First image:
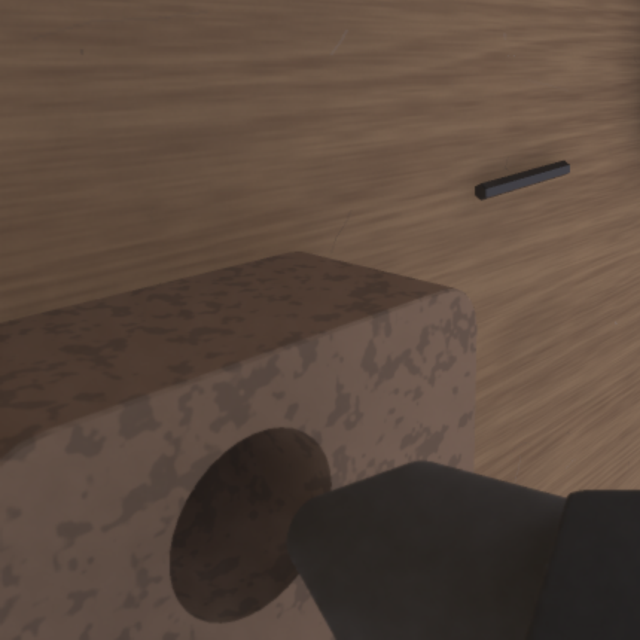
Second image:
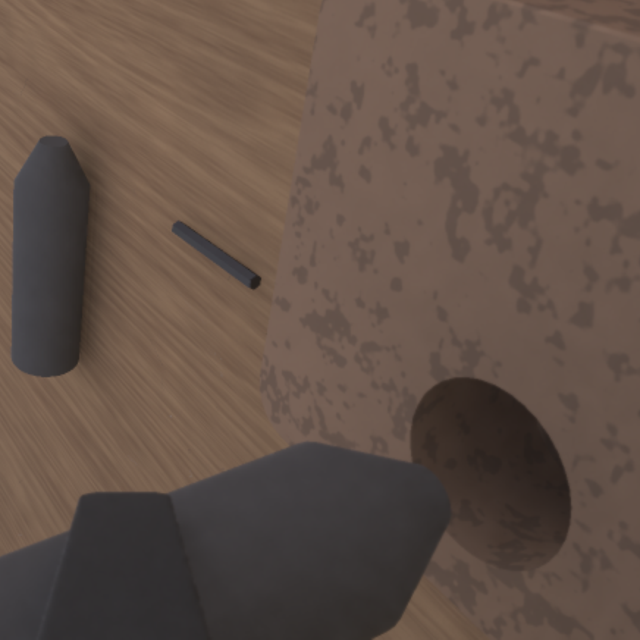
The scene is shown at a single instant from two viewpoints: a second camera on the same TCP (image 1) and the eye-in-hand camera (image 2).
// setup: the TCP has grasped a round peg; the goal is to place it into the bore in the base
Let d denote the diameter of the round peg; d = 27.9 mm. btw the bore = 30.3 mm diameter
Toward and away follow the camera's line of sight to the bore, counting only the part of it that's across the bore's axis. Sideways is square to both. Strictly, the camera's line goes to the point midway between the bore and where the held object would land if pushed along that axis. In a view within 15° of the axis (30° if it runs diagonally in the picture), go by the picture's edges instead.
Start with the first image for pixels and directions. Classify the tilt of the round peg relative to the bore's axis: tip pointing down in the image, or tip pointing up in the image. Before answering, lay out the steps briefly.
Tip at [313, 529]
30 mm back along its center line: [478, 584]
If it were straight, that would be at [476, 597]
The difference has a component of 12.7 px up in the image
At about 7.92 px/mm, that's 12.7 / 7.92 = 1.6 mm
Its rear end leans asin(1.6 / 30) = 3° that way, so its tip points down in the image
Answer: Down
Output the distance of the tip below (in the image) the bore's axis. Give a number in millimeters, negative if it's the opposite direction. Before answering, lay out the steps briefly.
Tip at [313, 529], bore at [257, 523]
Gap along the axis ≈ 10.4 mm
Pushed straight in, it lands at [264, 509]
Its miss has a component of 16.0 px up in the image
Scale that way ≈ 7.02 px/mm
Offset = 16.0 / 7.02 = 2.3 mm
Answer: -2.3
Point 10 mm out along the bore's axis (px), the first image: [305, 544]
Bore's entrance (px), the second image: [483, 473]
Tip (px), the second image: [425, 497]
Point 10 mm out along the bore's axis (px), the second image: [436, 492]
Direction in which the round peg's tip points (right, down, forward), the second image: [0.88, -0.23, 0.42]
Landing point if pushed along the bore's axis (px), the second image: [473, 477]
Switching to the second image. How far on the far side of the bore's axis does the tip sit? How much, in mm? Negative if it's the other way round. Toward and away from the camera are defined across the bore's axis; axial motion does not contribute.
2.3
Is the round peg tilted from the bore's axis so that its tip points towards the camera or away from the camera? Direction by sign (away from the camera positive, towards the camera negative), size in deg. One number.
-3
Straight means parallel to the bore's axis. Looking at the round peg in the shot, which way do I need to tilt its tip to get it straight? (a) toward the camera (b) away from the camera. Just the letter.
b
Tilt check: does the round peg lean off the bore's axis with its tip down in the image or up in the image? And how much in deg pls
Up, 1°
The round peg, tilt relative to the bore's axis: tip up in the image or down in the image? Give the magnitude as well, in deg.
Up, 1°
